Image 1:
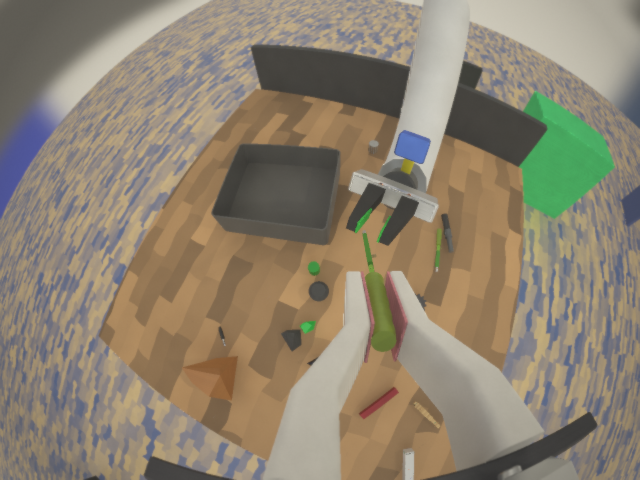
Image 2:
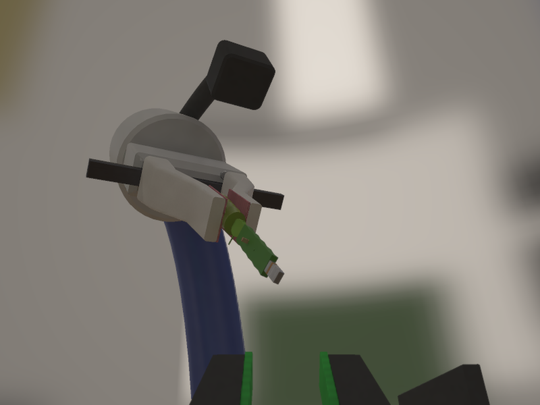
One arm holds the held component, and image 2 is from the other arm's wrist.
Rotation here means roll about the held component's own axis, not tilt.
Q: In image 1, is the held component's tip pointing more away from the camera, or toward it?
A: away

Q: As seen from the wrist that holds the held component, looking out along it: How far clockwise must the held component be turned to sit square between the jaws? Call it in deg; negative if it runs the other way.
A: 16

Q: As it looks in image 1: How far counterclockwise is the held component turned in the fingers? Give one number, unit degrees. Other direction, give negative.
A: 16

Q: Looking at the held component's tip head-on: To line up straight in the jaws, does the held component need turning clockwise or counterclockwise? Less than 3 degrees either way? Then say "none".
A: counterclockwise
